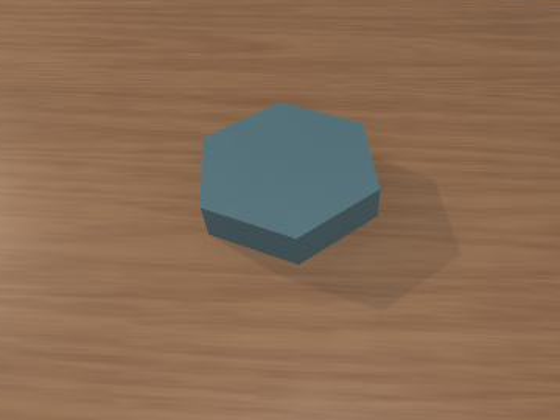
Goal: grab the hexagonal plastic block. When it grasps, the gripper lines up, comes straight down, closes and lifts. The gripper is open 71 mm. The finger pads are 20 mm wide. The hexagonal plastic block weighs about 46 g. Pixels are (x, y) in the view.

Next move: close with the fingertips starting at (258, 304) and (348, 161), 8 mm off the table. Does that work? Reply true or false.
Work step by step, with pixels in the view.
Way in: a finger hits the hexagonal plastic block at (370, 155).
Answer: false
